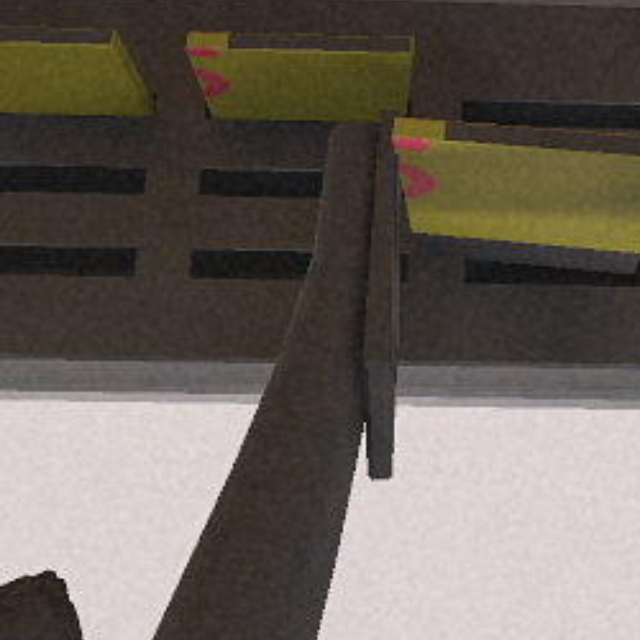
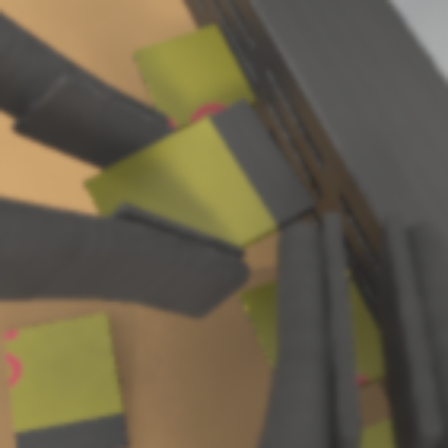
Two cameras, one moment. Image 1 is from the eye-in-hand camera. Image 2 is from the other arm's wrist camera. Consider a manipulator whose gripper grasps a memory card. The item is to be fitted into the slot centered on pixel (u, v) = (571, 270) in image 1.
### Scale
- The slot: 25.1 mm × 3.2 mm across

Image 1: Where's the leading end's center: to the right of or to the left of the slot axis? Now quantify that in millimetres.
left, 6 mm
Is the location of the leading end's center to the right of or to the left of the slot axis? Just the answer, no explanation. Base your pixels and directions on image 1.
left
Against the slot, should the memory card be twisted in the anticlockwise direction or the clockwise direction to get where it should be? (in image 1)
anticlockwise
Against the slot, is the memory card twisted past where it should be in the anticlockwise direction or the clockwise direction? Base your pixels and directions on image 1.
clockwise
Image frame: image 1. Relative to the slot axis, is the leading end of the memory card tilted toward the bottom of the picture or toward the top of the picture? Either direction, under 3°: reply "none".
down
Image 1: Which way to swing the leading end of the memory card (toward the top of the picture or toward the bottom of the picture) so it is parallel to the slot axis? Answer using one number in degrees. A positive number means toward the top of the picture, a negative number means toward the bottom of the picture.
+5
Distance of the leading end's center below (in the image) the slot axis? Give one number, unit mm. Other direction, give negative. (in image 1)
0
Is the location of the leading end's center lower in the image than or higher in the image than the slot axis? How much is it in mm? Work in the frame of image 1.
0 mm
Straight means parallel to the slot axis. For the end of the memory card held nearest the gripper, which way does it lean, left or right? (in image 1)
left
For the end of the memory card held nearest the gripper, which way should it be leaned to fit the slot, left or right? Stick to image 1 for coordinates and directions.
right
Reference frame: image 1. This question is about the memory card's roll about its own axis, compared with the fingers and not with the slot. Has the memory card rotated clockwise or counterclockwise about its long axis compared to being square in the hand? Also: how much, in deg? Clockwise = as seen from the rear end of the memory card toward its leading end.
clockwise, 6°
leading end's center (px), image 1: [524, 255]
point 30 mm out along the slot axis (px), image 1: [636, 199]
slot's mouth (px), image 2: [293, 113]
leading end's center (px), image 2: [280, 151]
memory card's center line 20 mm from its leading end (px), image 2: [176, 206]
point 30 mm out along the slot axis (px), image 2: [130, 170]
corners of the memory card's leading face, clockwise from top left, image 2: [245, 97], [317, 203], [317, 209], [246, 103]
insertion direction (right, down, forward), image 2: [0.93, -0.33, 0.19]
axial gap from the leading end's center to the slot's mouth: 5 mm
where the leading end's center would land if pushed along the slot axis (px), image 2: [308, 141]
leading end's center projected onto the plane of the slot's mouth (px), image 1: [517, 265]
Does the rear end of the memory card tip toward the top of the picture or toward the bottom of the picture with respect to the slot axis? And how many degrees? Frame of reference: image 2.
down, 8°
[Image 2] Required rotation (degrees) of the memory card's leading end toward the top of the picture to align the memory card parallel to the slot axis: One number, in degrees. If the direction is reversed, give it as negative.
-8
